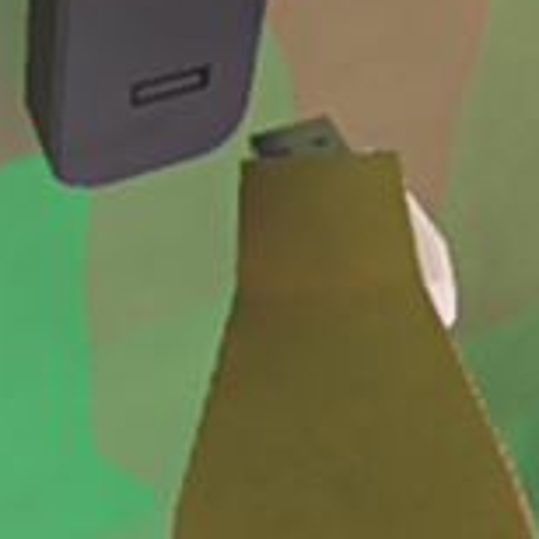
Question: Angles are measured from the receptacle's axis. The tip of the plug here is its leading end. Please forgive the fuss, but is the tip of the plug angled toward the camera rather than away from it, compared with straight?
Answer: No
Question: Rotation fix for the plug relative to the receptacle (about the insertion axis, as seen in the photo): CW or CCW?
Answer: CW
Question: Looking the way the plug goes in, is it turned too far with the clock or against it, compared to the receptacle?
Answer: Against it
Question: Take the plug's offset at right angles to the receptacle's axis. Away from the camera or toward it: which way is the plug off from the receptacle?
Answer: away
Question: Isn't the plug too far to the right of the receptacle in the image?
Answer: Yes
